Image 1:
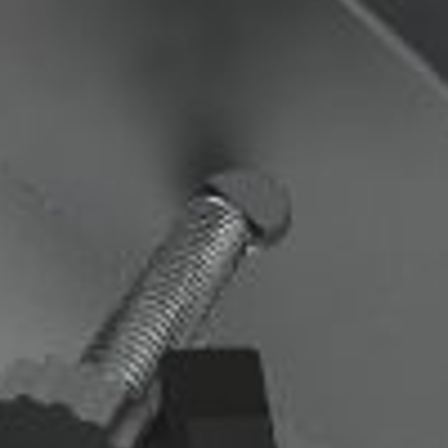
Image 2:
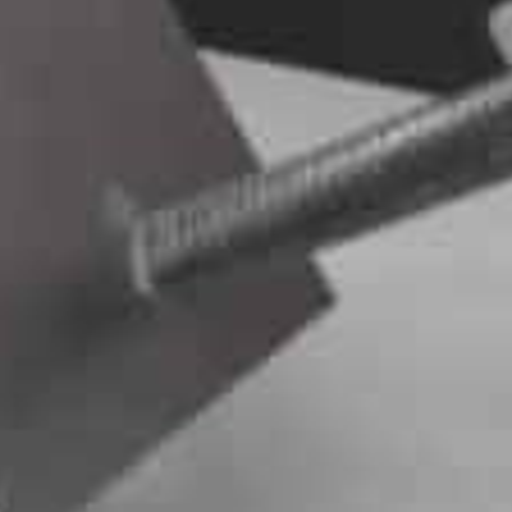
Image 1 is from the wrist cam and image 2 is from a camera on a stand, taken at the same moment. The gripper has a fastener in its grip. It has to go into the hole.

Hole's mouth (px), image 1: x=242, y=212
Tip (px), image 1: x=215, y=229
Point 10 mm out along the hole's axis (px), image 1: x=235, y=265
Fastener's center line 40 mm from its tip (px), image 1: x=86, y=431
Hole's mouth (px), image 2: x=129, y=240
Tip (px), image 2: x=161, y=262
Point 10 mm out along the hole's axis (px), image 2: x=235, y=187
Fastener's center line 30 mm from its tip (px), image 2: x=481, y=136
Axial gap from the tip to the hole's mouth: 1.9 mm
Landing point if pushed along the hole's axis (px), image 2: x=141, y=272
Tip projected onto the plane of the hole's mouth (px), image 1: x=216, y=220

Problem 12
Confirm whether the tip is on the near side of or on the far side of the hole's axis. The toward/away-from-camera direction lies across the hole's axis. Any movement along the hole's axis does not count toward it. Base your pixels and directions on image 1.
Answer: Far side

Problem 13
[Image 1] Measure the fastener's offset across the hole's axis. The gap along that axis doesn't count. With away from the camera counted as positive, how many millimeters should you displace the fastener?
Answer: -1.5 mm

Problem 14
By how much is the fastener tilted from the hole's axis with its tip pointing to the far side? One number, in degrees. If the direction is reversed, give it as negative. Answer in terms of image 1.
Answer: +5

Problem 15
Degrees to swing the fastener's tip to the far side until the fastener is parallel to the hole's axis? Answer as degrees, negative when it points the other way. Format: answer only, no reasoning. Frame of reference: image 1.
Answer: -5

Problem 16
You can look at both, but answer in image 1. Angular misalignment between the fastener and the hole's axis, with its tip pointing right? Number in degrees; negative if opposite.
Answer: +12
